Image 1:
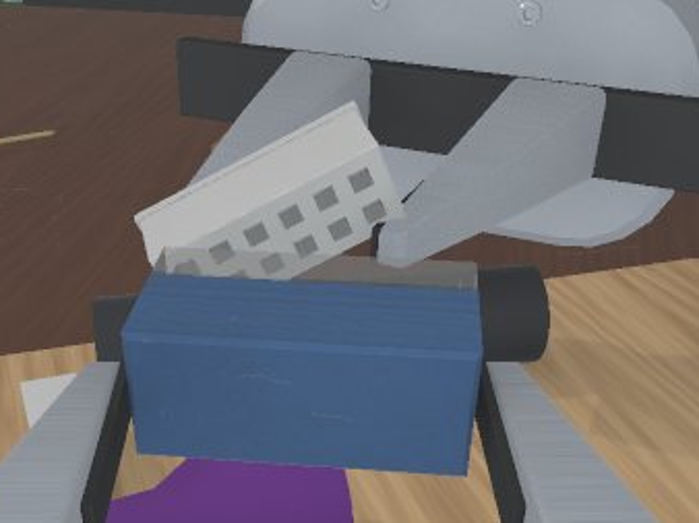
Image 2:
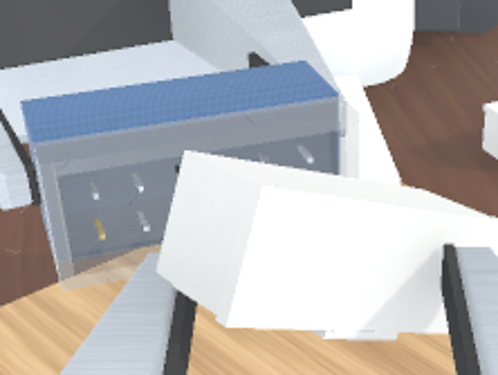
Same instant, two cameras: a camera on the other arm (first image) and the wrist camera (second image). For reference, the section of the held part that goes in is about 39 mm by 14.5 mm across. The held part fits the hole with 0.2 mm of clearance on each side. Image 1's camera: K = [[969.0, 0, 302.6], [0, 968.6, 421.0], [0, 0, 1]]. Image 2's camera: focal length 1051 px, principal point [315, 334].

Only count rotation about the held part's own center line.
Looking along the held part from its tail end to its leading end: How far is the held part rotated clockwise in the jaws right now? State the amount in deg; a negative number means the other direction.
+21
